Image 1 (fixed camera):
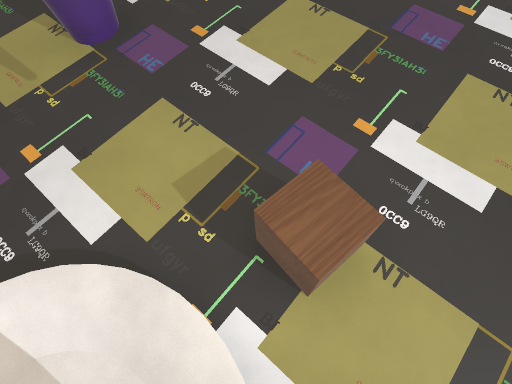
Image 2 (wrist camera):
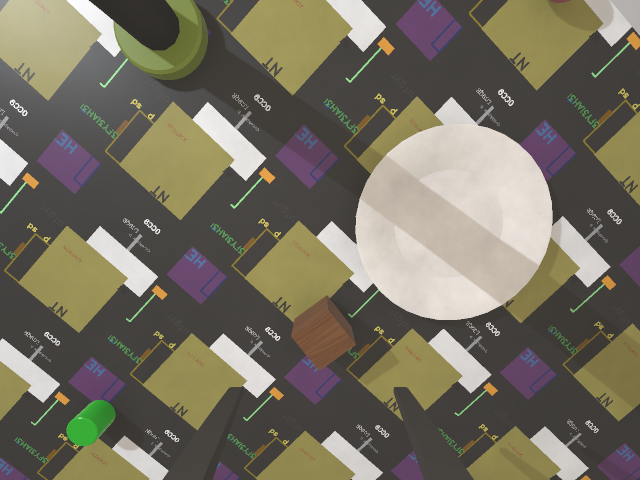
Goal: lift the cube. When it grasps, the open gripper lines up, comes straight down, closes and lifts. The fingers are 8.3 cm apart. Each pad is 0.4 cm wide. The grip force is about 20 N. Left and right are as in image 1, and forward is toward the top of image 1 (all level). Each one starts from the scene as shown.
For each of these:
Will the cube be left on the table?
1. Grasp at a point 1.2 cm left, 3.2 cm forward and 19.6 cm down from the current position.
Yes.
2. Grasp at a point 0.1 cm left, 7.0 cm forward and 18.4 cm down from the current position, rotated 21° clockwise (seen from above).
Yes.
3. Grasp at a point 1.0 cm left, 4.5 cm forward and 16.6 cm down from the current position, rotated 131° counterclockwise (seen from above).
No.
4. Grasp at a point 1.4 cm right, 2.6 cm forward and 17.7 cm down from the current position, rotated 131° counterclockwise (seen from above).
Yes.
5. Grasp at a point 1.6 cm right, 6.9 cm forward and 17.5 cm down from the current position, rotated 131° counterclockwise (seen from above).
Yes.
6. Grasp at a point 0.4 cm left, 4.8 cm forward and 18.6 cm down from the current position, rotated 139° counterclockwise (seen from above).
No.
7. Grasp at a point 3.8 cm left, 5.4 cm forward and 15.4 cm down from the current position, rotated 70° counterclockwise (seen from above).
Yes.
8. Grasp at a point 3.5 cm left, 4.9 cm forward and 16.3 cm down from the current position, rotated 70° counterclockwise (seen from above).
Yes.
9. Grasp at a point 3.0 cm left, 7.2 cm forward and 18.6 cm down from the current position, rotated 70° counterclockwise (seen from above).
Yes.
